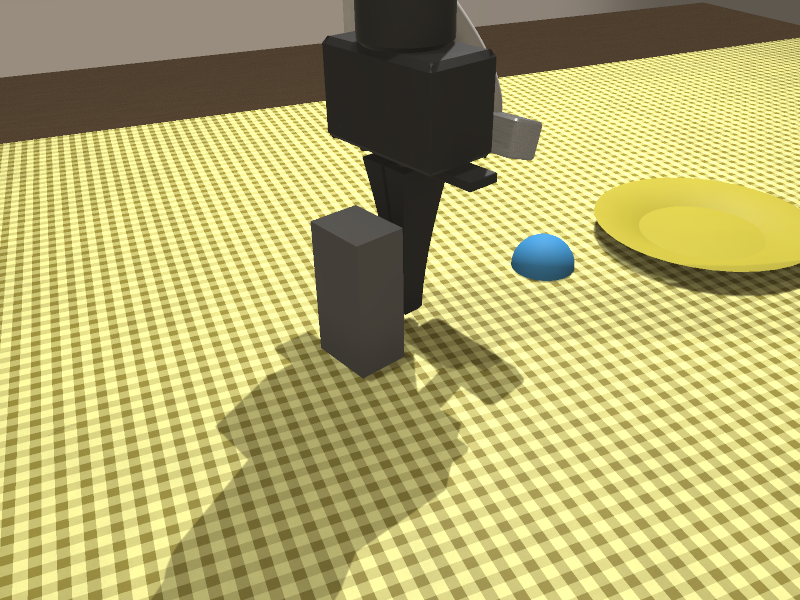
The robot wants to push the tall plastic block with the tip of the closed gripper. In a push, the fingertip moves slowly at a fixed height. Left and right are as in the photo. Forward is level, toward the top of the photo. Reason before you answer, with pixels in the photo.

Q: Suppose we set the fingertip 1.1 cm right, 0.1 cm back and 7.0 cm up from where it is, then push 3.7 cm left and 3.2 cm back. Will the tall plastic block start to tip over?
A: Center of mass: [359, 291]
Path: [425, 213] to [362, 238]
The push is 7.8 cm up, and the edge of the base is 1.6 cm past the center of mass.
Tipping takes table friction over about 0.2, and most tables have more.
Answer: Yes
